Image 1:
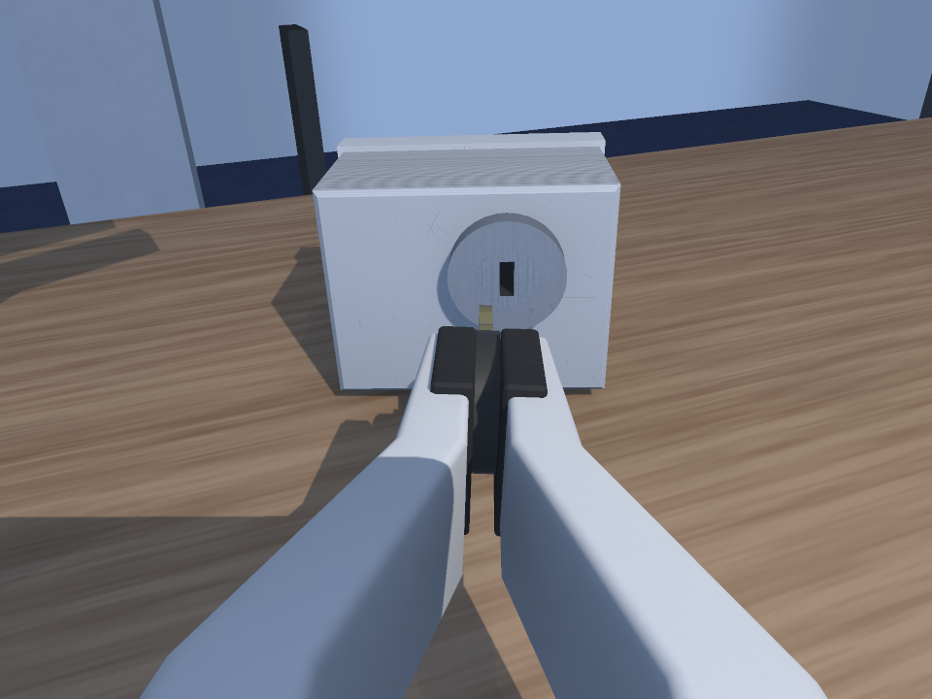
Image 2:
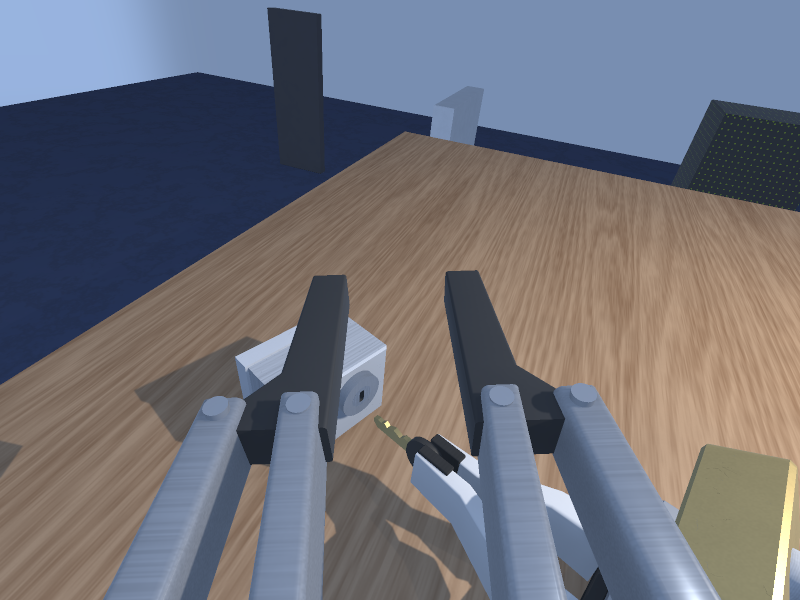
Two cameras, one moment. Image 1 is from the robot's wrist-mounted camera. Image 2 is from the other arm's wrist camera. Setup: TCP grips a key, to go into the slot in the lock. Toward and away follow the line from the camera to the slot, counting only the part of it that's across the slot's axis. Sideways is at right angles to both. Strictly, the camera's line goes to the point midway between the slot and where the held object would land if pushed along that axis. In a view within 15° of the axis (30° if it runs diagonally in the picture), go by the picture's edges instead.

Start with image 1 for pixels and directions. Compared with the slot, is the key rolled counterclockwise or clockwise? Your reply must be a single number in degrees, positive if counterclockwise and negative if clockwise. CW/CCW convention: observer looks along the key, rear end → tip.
-3.3
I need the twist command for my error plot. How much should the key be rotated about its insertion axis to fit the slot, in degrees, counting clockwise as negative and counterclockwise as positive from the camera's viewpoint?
3.3°
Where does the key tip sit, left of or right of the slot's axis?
left
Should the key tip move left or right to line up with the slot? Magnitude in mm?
right, 4.5 mm
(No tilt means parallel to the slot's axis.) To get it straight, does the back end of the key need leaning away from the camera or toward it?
Away from the camera
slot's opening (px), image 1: [506, 279]
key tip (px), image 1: [485, 310]
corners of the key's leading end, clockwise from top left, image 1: [479, 304], [492, 305], [491, 315], [478, 315]
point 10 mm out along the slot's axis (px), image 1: [507, 298]
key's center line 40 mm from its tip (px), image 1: [485, 421]
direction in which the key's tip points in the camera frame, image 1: [0.03, -0.46, 0.89]
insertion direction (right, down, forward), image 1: [0.04, -0.49, 0.87]
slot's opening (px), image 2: [361, 396]
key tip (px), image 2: [375, 417]
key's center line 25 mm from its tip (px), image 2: [410, 446]
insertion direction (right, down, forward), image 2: [-0.72, -0.46, 0.52]
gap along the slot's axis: 15.9 mm
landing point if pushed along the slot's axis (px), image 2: [355, 400]
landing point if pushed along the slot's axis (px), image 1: [486, 278]
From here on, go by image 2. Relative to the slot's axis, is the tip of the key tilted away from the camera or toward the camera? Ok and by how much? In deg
away, 1.3 deg
